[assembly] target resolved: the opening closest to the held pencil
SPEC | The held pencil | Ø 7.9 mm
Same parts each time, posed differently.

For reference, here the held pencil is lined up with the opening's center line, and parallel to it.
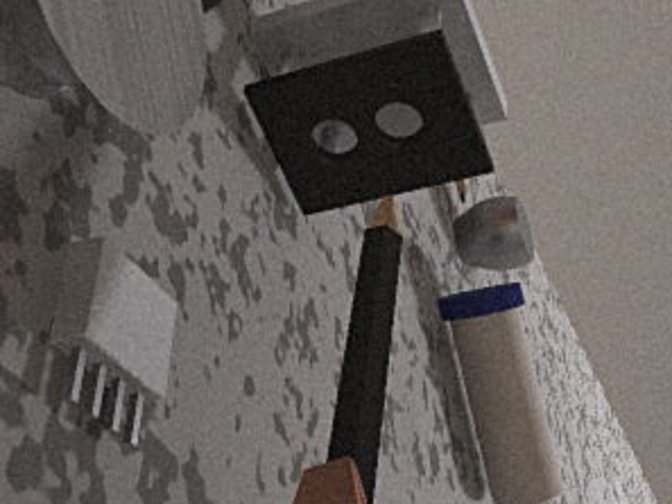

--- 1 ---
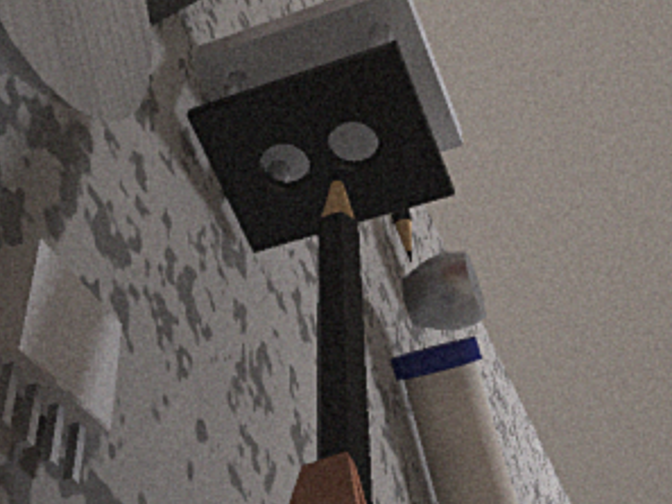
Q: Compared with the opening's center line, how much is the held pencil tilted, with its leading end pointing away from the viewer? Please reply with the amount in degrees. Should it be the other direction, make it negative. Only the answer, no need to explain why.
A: -7

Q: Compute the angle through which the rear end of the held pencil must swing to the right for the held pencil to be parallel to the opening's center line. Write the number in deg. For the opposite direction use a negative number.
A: -4

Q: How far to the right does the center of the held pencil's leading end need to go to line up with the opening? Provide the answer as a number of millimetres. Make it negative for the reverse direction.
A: 3
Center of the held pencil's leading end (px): (336, 172)
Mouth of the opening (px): (353, 146)
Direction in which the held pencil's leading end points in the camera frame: [0.04, -0.52, 0.86]
